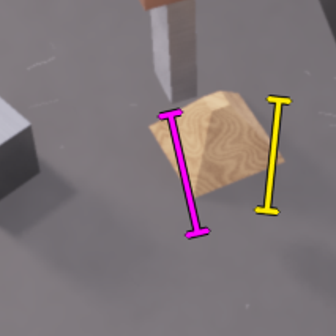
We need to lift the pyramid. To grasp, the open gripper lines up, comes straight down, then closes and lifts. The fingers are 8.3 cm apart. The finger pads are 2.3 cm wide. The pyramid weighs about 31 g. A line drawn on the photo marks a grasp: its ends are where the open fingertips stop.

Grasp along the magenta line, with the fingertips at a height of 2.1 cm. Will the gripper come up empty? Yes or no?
Yes
